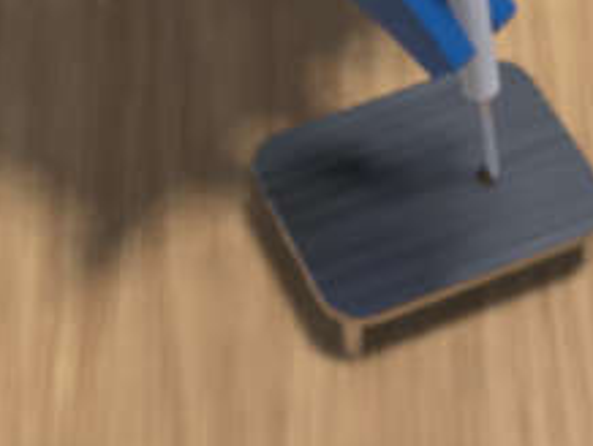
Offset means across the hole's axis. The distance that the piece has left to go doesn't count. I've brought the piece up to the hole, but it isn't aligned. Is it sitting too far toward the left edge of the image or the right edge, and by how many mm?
The right edge, 1.8 mm

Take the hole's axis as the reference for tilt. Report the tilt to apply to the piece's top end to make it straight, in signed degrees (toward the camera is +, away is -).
+4°

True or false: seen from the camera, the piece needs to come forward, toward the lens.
False

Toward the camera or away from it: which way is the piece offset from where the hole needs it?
Toward

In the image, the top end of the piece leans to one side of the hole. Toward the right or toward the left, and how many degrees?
Toward the left, 10°
